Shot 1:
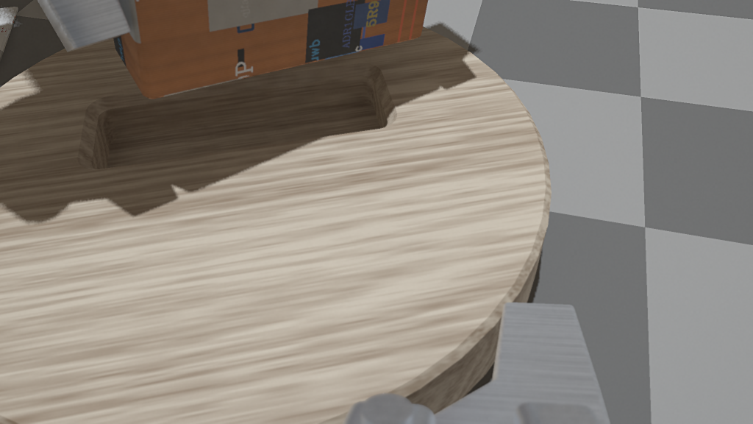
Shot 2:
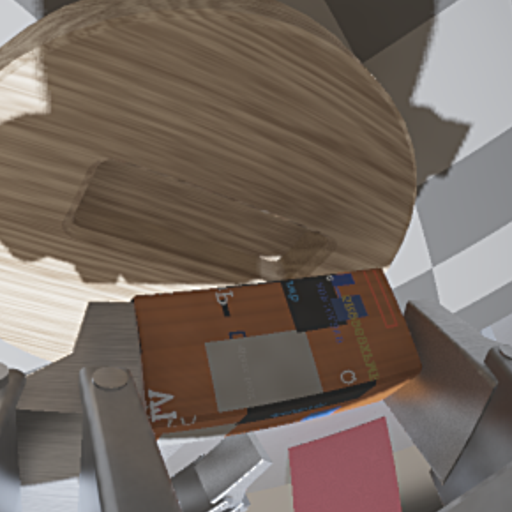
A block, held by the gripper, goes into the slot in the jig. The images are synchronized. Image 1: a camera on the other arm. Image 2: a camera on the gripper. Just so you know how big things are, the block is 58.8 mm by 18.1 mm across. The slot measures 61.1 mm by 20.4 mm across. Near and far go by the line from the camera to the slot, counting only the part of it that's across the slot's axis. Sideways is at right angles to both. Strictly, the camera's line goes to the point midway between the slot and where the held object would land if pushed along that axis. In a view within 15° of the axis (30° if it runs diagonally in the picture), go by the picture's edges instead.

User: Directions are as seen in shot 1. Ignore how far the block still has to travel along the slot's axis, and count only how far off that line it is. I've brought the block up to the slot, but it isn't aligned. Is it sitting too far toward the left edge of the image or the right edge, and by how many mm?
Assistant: The right edge, 10.2 mm
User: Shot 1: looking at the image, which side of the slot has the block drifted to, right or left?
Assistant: right
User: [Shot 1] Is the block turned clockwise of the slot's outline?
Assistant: No.
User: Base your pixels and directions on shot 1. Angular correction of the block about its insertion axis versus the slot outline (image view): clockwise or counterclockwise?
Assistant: clockwise
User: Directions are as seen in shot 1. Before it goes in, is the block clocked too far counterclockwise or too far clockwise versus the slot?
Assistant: counterclockwise
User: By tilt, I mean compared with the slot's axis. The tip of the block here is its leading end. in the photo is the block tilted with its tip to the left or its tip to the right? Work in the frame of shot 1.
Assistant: left
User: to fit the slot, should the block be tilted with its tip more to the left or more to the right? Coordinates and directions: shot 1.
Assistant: right
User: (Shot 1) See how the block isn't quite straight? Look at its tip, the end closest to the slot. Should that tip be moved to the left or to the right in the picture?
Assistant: Right
